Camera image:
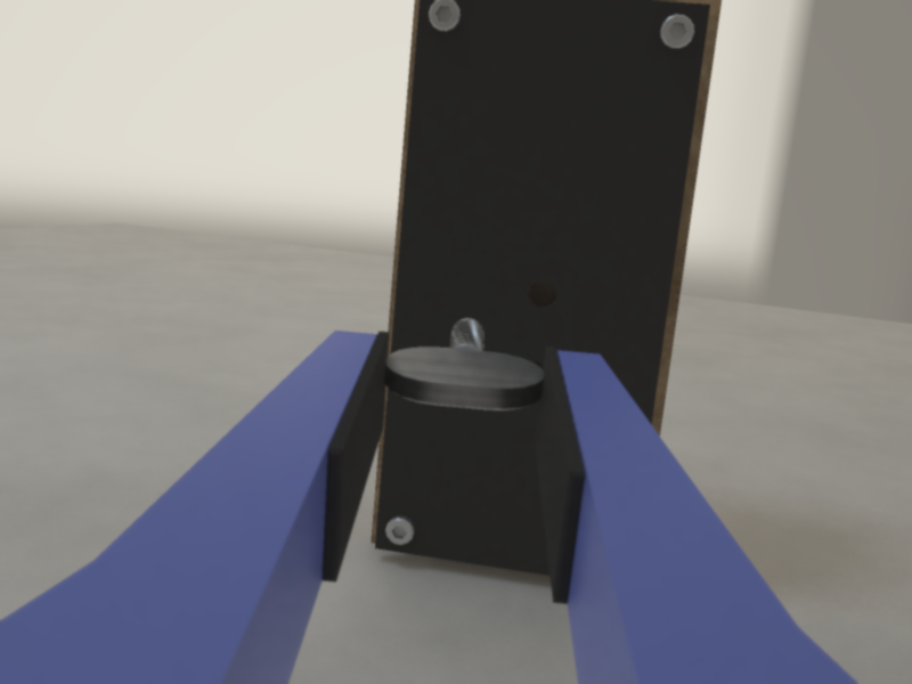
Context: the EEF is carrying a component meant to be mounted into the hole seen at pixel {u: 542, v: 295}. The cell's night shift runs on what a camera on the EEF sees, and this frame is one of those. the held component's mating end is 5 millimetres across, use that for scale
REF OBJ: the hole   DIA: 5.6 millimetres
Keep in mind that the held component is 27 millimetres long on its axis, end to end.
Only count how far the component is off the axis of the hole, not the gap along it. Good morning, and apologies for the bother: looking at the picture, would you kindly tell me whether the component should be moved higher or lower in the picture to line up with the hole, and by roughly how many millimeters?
Lower, by 0.6 mm
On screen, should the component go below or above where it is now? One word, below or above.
below
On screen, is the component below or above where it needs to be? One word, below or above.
above
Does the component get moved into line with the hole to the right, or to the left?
right
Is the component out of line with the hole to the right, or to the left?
left
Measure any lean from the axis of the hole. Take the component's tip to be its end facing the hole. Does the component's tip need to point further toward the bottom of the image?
Yes
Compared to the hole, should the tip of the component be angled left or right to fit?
Right.
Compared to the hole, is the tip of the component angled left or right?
Left.
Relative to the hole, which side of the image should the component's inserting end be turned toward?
Right
